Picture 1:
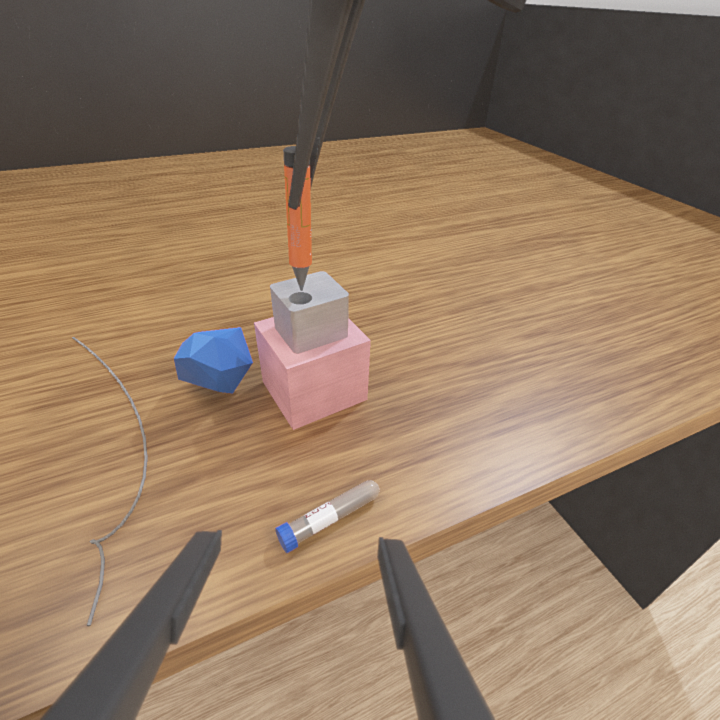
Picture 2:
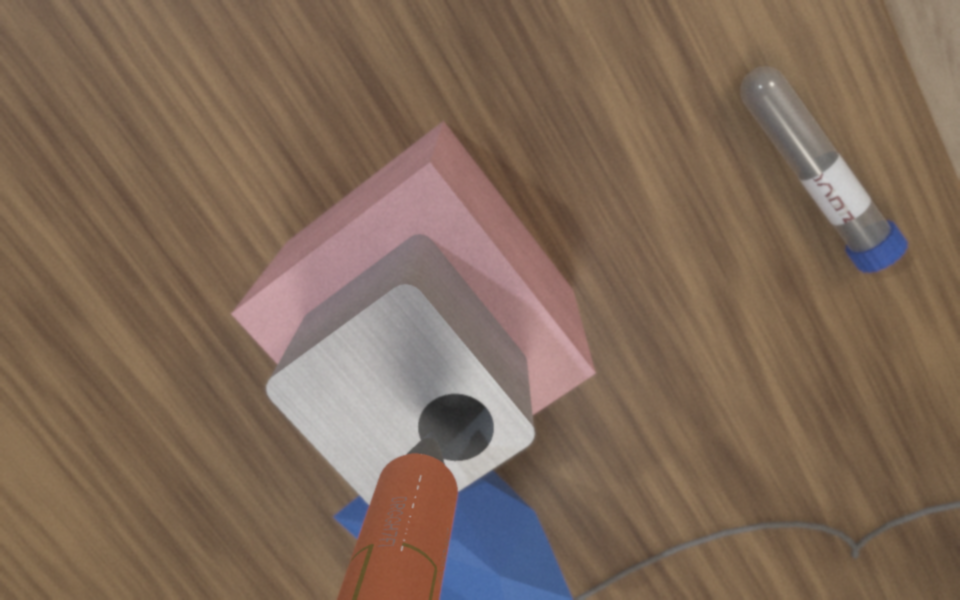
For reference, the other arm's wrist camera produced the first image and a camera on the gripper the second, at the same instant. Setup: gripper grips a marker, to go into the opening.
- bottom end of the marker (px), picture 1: (301, 290)
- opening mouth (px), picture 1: (300, 298)
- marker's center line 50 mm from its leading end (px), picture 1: (299, 226)
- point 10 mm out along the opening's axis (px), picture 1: (299, 286)
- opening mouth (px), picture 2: (456, 427)
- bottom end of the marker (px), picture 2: (431, 435)
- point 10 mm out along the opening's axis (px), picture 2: (454, 449)
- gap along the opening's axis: 3.4 mm
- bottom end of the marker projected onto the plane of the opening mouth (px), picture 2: (432, 428)
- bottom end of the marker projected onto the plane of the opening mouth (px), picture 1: (301, 294)
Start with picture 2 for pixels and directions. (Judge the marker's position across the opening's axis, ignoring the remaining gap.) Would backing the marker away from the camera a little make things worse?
Yes
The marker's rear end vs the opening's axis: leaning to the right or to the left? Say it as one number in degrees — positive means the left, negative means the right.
4
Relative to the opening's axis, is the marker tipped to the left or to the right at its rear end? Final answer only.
left
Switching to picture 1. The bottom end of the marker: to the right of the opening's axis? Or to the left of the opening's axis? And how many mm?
right, 1.2 mm
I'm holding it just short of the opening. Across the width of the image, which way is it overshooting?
To the right.
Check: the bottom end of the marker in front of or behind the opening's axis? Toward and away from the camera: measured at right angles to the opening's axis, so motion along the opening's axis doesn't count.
behind
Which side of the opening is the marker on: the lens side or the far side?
the far side
